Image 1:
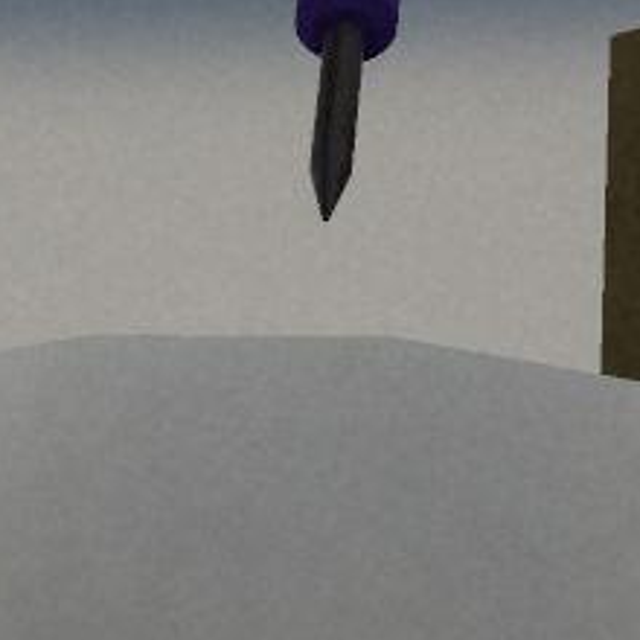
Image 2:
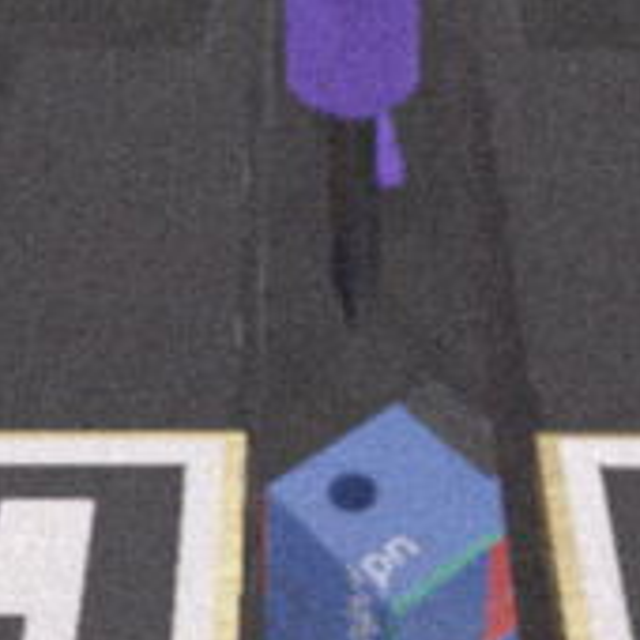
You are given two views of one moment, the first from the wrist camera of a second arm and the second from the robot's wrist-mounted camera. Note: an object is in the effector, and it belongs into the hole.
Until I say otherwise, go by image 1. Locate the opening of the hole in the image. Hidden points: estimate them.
(324, 425)
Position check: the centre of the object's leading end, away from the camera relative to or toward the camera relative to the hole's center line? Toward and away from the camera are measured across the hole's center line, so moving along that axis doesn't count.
Toward
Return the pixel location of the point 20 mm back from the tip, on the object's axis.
(338, 92)
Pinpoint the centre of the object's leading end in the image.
(325, 219)
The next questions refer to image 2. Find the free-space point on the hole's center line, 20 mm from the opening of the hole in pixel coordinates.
(355, 349)
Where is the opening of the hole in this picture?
(352, 492)
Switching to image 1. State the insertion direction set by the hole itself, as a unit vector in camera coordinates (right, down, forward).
[-0.14, 0.86, -0.49]
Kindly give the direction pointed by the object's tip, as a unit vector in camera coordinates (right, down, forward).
[-0.11, 0.86, -0.50]
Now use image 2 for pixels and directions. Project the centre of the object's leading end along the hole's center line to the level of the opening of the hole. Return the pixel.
(353, 521)
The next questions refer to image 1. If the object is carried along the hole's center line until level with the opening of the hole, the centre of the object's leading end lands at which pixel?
(300, 406)
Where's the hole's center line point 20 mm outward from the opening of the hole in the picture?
(342, 280)
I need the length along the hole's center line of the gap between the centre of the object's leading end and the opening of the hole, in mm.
25.8
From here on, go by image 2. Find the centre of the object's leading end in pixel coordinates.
(356, 333)
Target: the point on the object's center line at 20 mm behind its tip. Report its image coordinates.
(354, 173)
